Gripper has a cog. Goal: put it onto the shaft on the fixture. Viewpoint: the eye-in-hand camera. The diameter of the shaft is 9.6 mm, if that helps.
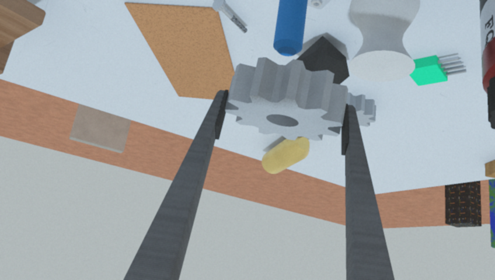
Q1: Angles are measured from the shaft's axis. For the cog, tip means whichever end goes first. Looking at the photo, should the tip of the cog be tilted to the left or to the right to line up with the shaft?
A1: To the left.

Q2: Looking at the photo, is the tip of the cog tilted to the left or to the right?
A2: To the right.

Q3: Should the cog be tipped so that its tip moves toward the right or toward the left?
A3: Its tip should move toward the left.

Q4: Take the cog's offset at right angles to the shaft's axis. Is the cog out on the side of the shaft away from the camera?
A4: Yes

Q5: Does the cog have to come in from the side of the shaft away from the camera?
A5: Yes

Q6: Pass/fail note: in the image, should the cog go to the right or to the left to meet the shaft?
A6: To the left

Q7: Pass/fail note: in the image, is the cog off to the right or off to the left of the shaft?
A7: Off to the right

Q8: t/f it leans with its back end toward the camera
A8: false
